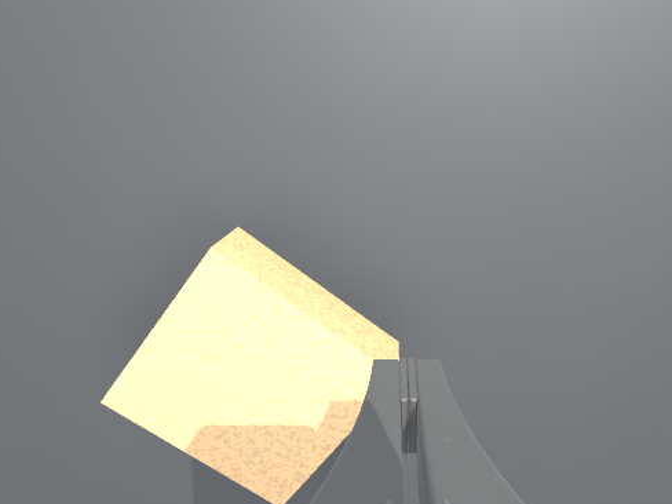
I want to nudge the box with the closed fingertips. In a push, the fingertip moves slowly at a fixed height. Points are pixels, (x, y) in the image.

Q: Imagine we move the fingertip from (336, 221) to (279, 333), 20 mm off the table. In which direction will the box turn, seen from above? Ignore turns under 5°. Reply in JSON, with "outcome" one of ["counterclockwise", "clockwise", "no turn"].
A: {"outcome": "no turn"}
